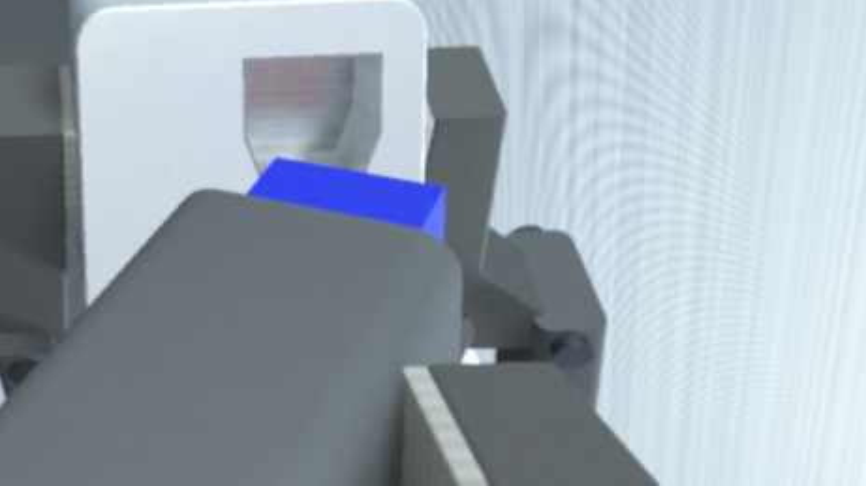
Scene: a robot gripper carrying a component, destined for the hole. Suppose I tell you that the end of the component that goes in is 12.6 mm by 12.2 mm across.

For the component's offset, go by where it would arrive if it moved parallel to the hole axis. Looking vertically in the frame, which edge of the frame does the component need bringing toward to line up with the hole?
The bottom edge
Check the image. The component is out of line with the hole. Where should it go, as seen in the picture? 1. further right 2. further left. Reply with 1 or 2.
1
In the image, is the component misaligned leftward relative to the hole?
Yes
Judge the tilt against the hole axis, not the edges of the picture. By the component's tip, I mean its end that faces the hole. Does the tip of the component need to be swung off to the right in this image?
No.
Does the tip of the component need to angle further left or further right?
Further left
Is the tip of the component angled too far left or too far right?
Too far right
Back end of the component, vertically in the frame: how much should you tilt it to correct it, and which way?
8°, up
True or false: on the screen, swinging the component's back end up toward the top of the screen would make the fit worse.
False
